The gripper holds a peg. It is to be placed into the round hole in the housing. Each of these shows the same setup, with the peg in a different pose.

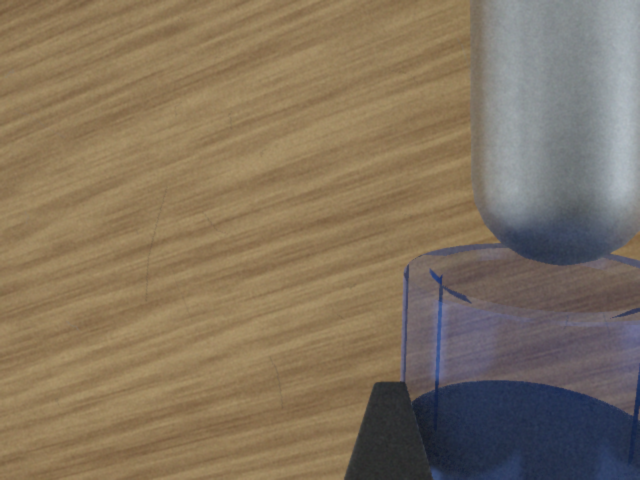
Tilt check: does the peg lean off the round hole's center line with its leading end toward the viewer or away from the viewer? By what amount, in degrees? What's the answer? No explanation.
0°

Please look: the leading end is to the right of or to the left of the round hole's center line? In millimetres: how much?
Right, 2.4 mm

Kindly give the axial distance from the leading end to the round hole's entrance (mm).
2.3 mm

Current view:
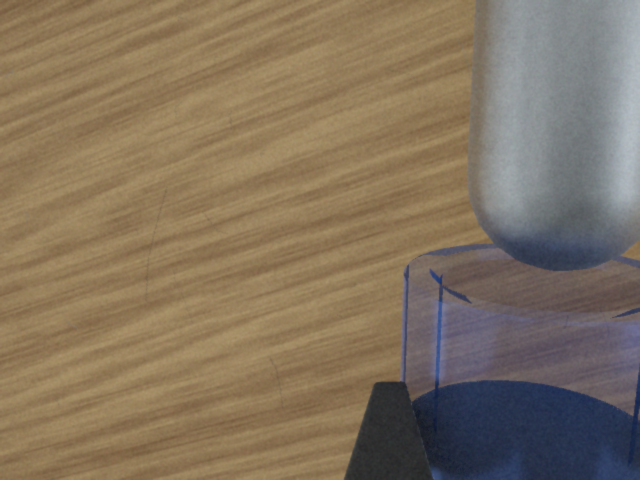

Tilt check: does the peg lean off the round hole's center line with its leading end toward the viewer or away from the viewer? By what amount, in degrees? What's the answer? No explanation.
0°

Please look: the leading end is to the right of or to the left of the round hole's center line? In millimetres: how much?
Right, 1.7 mm

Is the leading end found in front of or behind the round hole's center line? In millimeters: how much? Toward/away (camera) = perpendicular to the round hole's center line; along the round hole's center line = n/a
In front, 4.7 mm

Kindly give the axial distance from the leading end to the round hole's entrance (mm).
2.7 mm

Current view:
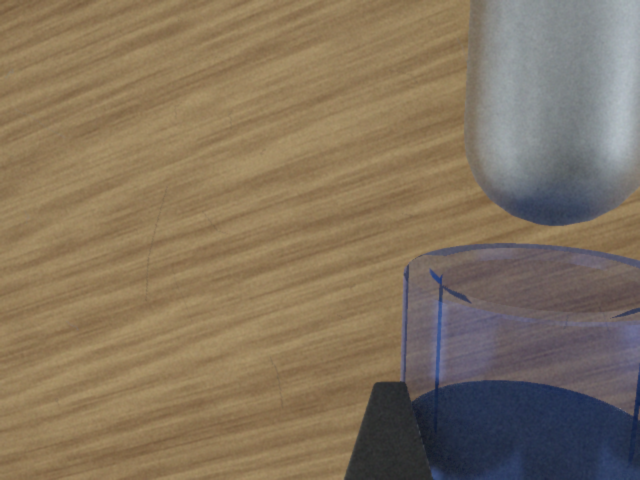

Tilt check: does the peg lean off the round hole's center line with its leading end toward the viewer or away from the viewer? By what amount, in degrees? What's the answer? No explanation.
0°

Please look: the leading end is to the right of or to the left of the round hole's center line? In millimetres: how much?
Right, 0.6 mm

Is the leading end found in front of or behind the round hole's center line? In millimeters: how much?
In front, 2.0 mm

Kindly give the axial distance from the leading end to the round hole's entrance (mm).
8.3 mm

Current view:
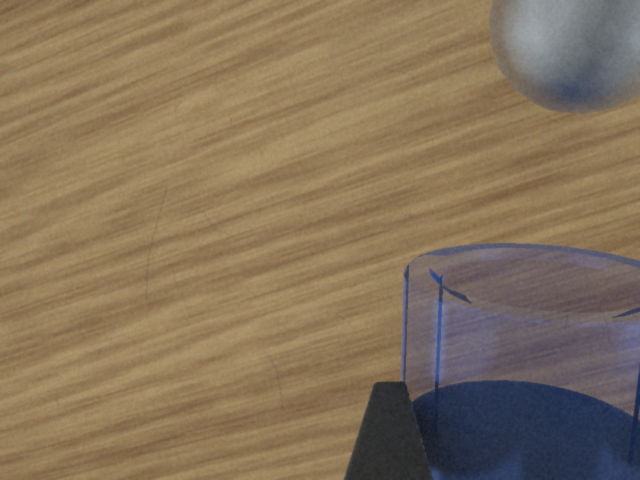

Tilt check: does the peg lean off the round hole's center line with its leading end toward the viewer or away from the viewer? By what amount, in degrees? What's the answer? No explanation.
Away, 10°

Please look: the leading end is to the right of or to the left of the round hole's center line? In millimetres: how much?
Left, 1.1 mm

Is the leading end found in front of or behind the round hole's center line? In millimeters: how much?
Behind, 3.1 mm

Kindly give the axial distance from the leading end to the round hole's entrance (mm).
24.4 mm

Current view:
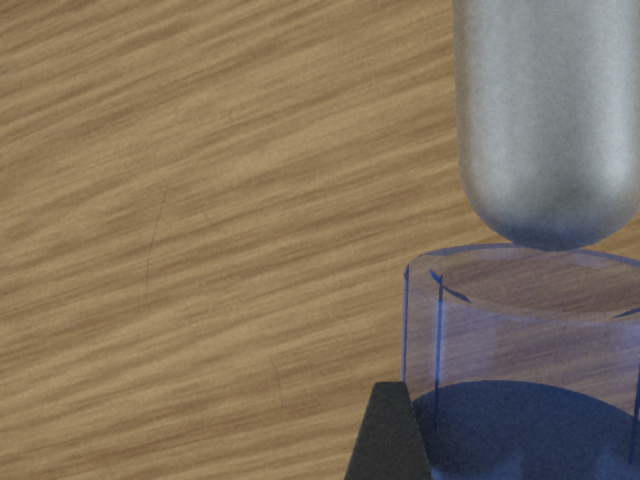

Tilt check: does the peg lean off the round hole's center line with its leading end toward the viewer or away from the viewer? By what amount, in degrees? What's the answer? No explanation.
Toward, 1°

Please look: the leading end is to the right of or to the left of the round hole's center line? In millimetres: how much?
Right, 1.4 mm

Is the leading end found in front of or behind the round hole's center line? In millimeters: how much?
In front, 6.0 mm

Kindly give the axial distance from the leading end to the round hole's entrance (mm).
5.7 mm

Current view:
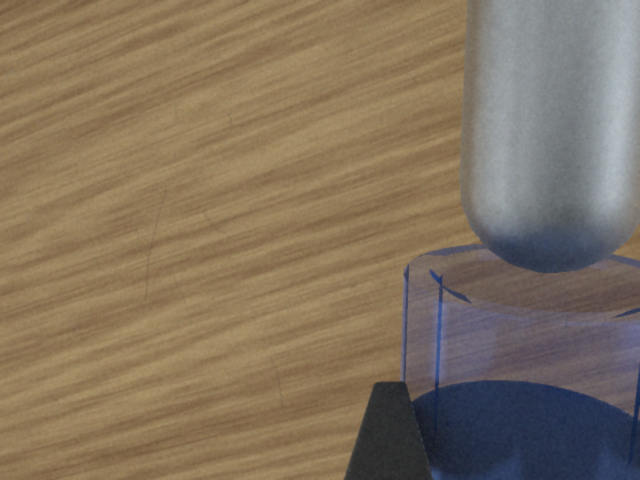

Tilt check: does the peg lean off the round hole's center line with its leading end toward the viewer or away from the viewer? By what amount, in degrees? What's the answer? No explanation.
0°

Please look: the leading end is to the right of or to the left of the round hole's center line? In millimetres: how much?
Right, 0.3 mm

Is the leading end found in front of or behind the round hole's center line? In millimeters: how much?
In front, 2.0 mm

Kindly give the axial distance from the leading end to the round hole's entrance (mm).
1.6 mm

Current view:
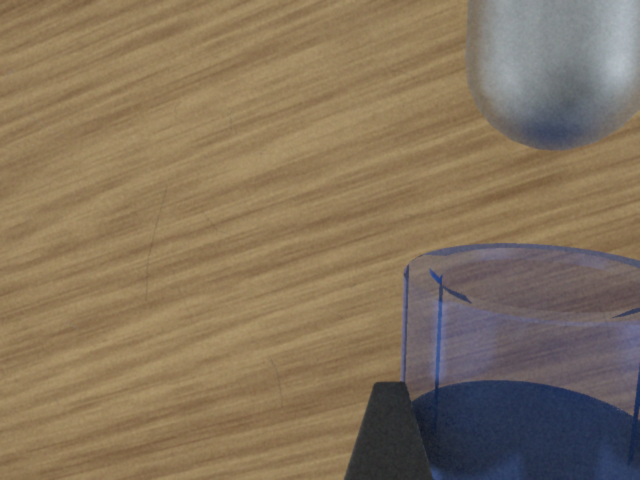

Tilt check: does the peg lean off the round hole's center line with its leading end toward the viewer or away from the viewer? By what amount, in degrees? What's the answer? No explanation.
0°

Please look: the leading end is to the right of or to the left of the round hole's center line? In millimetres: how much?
0.0 mm

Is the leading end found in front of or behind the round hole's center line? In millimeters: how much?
0.0 mm

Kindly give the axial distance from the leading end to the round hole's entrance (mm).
18.5 mm

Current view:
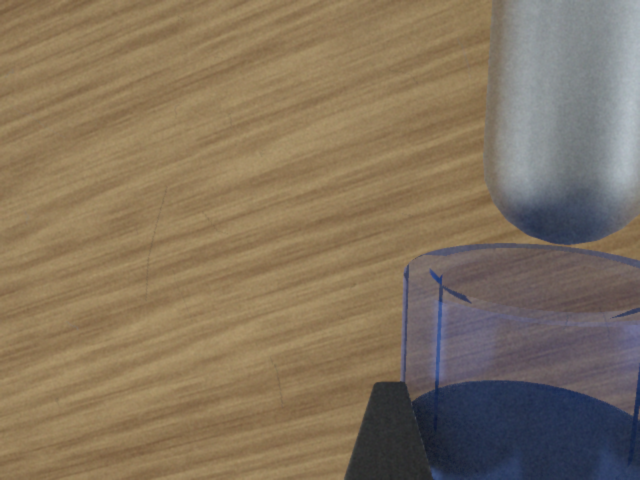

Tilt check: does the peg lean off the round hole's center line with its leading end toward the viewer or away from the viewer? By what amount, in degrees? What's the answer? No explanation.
0°

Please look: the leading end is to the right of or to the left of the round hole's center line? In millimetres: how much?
Right, 2.4 mm

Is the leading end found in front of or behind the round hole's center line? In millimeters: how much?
Behind, 7.6 mm

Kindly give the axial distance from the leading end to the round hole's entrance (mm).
3.6 mm
